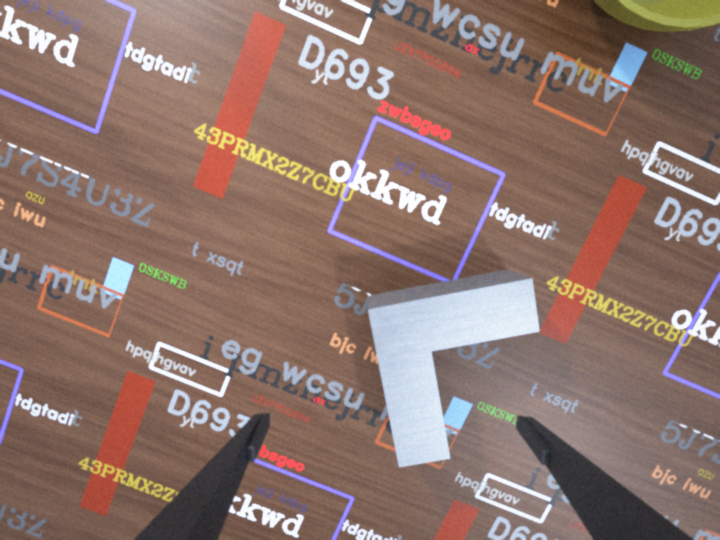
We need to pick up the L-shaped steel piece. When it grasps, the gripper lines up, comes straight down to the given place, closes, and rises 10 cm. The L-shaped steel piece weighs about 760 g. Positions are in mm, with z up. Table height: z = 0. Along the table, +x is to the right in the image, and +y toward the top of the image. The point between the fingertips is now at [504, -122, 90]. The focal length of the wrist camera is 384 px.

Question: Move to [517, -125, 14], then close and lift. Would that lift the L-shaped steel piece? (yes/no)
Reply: yes

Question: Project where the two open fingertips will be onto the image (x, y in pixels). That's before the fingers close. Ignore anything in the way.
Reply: [330, 346] and [481, 347]

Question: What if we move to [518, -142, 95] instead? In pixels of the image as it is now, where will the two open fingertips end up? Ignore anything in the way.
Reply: [314, 491] and [565, 493]

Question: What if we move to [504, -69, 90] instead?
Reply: [264, 248] and [526, 250]

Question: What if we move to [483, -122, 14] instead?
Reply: [264, 340] and [414, 341]

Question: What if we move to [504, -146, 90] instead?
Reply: [272, 487] and [511, 489]
